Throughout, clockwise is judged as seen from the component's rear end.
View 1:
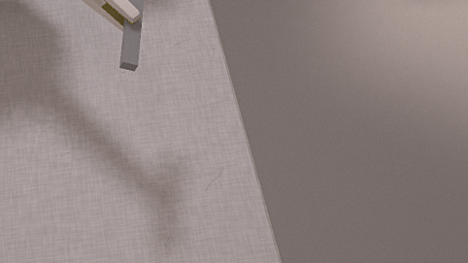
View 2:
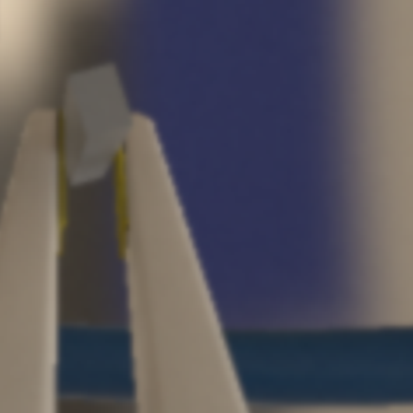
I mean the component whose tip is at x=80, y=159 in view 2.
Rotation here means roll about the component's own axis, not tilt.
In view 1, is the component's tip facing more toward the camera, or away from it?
Toward

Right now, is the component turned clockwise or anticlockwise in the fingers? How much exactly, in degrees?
18.5° anticlockwise

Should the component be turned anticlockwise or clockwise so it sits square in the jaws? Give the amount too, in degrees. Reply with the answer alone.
18.5° clockwise
